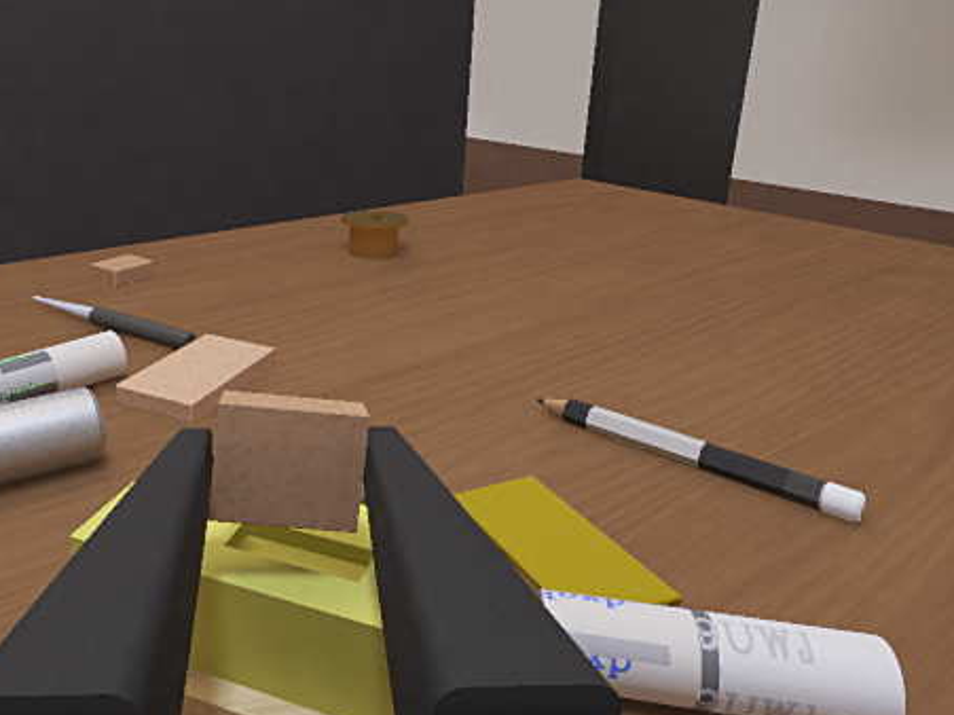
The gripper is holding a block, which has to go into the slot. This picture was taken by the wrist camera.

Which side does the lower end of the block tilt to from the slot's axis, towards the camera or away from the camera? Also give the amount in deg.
13° towards

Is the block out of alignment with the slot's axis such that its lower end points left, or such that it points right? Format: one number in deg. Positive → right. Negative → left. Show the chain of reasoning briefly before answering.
Lower end at [282, 518]
20 mm back along its center line: [293, 409]
If it were straight, that would be at [282, 417]
The difference has a component of 11.4 px right
At about 5.74 px/mm, that's 11.4 / 5.74 = 2.0 mm
Its rear end leans asin(2.0 / 20) = 6° that way, so its lower end points left
Answer: -6

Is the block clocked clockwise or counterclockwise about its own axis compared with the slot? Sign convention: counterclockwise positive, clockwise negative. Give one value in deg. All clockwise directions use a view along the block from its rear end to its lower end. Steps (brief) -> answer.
Across its lower end, its midline runs from [212, 512] to [352, 524]
Matched to the slot, that would run from [220, 502] to [348, 535]
So it's rolled about 24° counterclockwise
Answer: 24

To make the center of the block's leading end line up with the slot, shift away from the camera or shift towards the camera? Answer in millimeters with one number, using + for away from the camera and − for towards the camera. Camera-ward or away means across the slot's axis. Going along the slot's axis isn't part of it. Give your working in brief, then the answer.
Lower end at [282, 518], slot at [299, 548]
Gap along the axis ≈ 10.2 mm
Pushed straight in, it lands at [282, 567]
Its miss has a component of 18.8 px towards the camera
Scale that way ≈ 3.41 px/mm
Offset = 18.8 / 3.41 = 5.5 mm
Answer: 5.5
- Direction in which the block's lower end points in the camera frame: [-0.10, 0.99, 0.08]
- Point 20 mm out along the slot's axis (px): [300, 454]
